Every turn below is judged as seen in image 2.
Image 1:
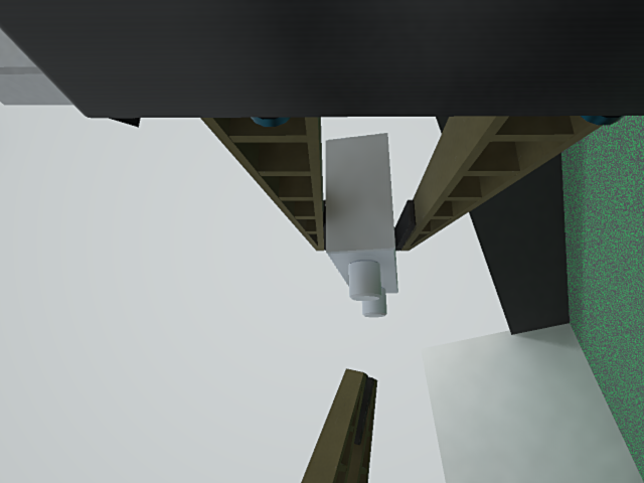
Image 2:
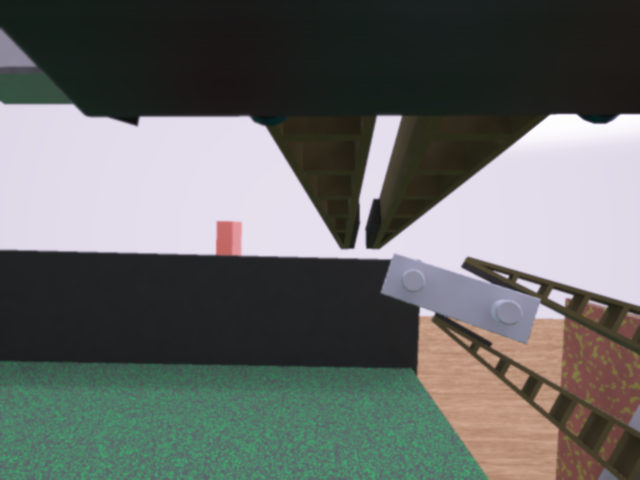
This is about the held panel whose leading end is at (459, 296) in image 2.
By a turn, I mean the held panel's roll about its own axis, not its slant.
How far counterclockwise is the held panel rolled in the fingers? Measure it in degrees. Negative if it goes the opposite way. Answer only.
11
